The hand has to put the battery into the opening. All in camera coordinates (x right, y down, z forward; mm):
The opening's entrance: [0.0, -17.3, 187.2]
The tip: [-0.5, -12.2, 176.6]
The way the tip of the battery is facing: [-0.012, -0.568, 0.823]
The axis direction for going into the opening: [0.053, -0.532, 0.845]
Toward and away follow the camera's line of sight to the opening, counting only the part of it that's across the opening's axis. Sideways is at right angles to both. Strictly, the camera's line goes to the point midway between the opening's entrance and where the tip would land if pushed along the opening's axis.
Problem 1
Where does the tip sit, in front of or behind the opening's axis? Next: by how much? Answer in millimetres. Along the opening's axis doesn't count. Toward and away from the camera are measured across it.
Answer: in front, 1.4 mm
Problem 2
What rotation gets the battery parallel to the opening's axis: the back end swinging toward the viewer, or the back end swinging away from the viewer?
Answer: toward
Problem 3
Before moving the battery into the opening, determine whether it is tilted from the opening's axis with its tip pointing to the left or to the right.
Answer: left
